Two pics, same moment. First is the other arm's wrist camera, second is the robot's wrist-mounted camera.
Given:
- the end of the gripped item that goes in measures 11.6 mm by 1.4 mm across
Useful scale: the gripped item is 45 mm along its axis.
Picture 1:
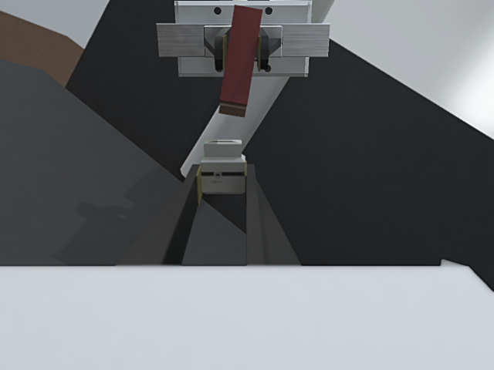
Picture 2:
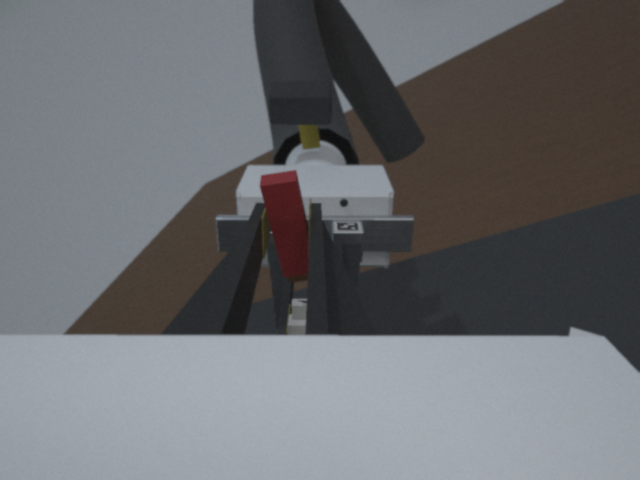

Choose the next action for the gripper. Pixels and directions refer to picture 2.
Swing the gripped item's tail end 9.7° right and 16.1° to the far side, pivoting on its tip. Move the gripped item 3.9 mm right and 3.0 mm to the far side. Then slide it straight in.
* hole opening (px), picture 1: (222, 141)
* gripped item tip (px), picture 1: (231, 115)
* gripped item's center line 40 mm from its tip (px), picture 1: (246, 21)
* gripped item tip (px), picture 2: (302, 279)
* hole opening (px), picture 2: (312, 301)
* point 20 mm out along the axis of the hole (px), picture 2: (312, 254)
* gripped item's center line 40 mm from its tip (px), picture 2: (281, 190)
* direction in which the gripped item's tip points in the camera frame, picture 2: [0.16, 0.79, 0.59]
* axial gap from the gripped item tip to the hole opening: 10.8 mm
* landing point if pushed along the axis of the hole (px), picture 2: (302, 305)
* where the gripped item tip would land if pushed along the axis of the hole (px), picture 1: (231, 139)

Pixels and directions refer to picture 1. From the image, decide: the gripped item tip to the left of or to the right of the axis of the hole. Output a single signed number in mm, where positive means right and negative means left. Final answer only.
4.0

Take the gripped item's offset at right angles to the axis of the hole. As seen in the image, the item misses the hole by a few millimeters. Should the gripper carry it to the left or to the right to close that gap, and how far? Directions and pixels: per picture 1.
To the left, 4.0 mm
